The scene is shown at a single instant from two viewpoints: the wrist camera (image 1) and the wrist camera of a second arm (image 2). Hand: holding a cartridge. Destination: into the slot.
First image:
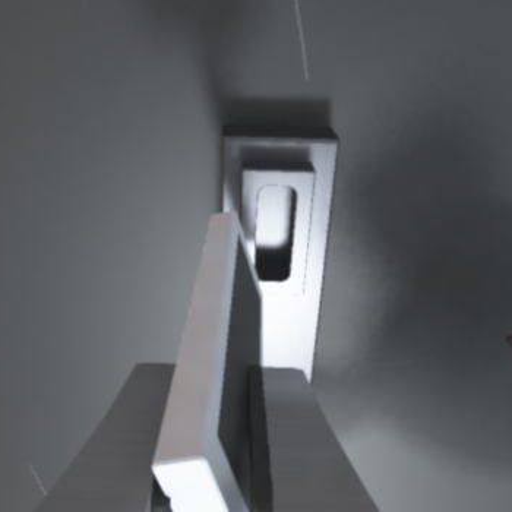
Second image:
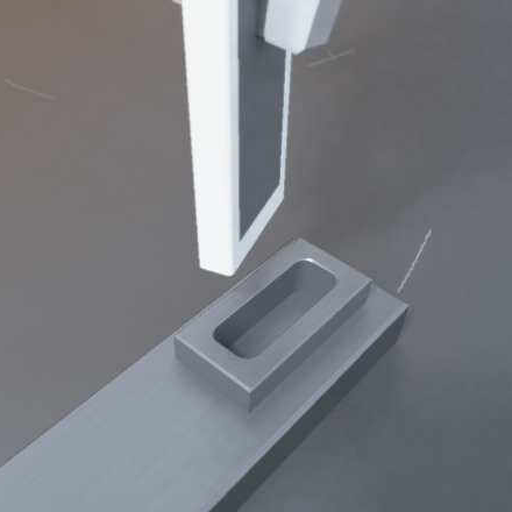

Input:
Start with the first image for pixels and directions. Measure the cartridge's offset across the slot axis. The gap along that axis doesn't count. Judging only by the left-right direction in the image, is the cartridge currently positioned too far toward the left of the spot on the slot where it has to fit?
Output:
Yes
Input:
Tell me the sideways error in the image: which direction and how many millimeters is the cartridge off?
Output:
Left, 9 mm
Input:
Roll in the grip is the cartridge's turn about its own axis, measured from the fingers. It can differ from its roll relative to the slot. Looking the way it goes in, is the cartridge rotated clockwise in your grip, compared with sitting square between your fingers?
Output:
No
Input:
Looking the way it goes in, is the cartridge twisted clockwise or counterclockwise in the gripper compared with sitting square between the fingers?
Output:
It's twisted counterclockwise in the gripper.
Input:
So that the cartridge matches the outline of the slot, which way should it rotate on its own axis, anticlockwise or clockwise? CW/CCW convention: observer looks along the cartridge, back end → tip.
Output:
Clockwise
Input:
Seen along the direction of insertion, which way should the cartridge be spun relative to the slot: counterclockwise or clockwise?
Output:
It should be spun clockwise.
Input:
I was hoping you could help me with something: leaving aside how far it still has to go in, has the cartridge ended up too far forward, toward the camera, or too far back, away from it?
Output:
forward
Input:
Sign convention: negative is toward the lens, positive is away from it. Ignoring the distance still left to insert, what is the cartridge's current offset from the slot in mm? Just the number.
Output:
-2
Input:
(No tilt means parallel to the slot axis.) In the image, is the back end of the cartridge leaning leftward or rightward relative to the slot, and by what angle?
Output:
Leftward, 2.8°
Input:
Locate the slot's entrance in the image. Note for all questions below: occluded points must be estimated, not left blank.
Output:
[274, 236]
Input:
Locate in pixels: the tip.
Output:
[237, 257]
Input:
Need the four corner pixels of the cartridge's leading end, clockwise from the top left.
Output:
[209, 215], [235, 208], [264, 297], [240, 302]
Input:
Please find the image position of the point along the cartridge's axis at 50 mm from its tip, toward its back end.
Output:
[218, 460]
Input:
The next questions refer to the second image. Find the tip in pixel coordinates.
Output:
[244, 230]
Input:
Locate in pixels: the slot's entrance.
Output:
[277, 304]
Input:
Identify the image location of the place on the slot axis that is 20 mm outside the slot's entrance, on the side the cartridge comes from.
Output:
[286, 220]
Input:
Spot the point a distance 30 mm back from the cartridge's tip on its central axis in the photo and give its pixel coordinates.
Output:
[244, 65]
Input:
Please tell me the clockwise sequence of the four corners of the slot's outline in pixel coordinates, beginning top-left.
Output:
[207, 333], [303, 255], [342, 278], [247, 362]
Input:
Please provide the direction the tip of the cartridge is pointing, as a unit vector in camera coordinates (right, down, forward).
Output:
[-0.01, 0.70, 0.72]
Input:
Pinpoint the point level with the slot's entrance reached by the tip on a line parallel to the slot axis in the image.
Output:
[242, 278]
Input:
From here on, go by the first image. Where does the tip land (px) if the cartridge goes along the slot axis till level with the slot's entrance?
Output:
[238, 232]
